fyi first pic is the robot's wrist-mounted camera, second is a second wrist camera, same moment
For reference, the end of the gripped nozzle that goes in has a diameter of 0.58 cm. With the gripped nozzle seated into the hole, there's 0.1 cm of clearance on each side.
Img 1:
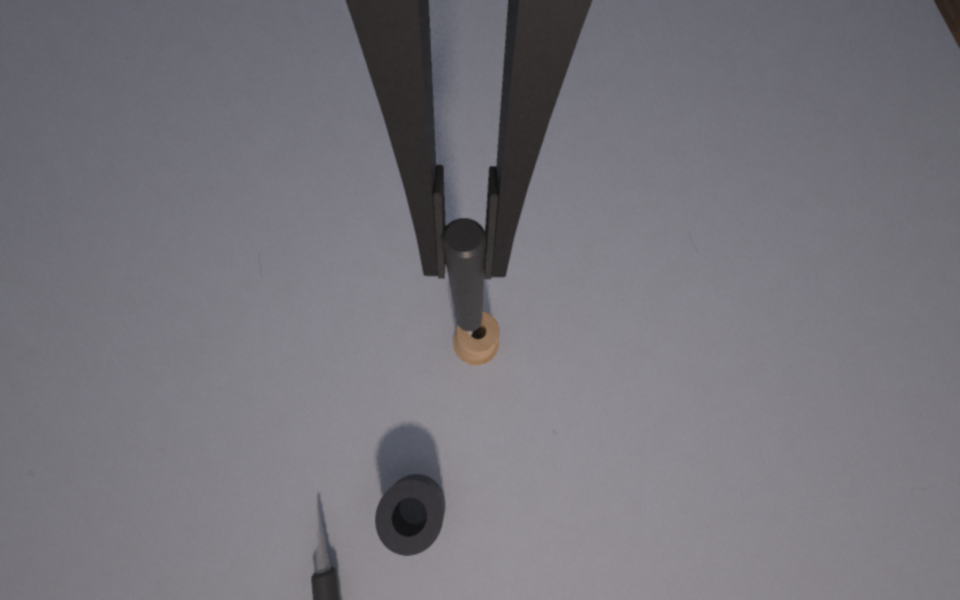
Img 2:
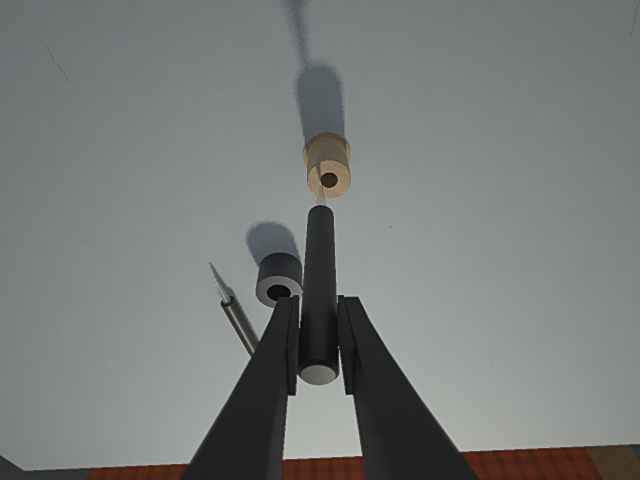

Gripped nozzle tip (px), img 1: (470, 334)
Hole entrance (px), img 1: (478, 331)
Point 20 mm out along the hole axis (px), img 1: (479, 320)
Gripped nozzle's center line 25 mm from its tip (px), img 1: (469, 319)
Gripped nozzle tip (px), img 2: (321, 185)
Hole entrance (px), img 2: (329, 180)
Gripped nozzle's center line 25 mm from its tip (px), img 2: (320, 216)
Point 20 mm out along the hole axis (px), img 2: (331, 203)
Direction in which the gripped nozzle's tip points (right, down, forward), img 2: [0.02, -0.61, 0.79]
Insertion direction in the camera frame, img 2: [-0.01, -0.63, 0.78]
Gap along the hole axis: 1.8 mm
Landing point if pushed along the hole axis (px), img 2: (321, 183)
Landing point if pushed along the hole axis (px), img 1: (470, 335)
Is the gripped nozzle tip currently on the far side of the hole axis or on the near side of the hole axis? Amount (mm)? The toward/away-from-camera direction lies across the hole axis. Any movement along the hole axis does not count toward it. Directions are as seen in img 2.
1.5 mm to the far side
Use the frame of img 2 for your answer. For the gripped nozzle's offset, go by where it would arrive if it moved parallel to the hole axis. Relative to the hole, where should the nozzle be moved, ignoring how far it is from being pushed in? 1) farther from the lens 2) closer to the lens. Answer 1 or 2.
2
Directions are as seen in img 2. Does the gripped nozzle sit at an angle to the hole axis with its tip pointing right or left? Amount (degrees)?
2° right
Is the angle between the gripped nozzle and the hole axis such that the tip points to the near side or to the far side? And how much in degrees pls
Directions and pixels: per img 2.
1° to the far side
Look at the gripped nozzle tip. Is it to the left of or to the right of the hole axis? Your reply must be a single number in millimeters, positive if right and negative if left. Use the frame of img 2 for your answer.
-3.6
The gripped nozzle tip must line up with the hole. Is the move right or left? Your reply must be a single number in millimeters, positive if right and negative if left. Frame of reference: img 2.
+3.6
